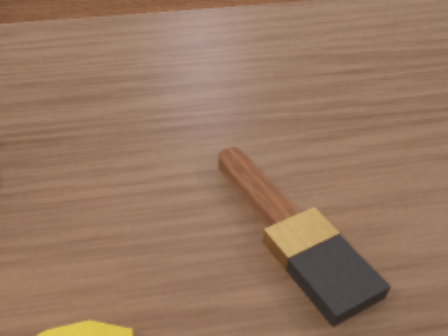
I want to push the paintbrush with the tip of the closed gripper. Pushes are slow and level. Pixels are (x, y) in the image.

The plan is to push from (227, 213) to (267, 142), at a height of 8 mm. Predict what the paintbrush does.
It slides, and turns clockwise by about 25° (seen from above).
